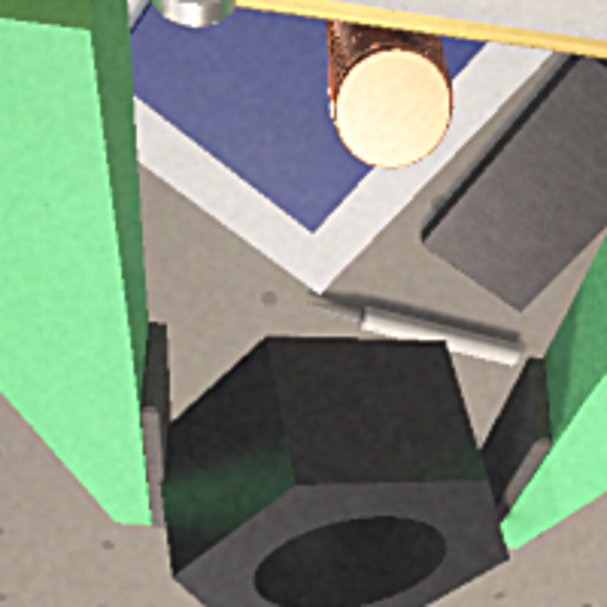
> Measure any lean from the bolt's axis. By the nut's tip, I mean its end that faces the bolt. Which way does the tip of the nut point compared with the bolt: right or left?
Left
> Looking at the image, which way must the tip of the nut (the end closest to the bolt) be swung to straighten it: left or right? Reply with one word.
right
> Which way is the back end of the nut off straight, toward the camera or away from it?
Away from the camera, by 14.5°.
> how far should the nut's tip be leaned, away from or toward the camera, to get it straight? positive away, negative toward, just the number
+14.5°
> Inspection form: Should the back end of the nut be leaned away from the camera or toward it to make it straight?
The back end should be leaned 14.5° toward the camera.
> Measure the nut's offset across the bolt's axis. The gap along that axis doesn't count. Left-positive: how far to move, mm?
-16.1 mm
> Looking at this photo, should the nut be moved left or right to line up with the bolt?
It should be moved right.
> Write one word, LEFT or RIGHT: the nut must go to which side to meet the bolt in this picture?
RIGHT
